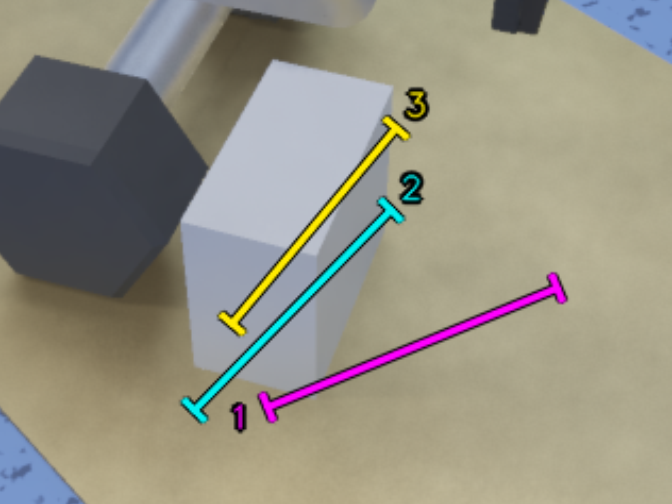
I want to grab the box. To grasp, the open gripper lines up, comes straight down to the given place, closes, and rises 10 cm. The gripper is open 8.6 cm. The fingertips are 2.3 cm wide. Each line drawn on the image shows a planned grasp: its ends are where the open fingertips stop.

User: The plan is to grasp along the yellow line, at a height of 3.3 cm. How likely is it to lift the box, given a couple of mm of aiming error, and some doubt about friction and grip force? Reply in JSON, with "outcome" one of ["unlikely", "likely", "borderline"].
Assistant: {"outcome": "likely"}
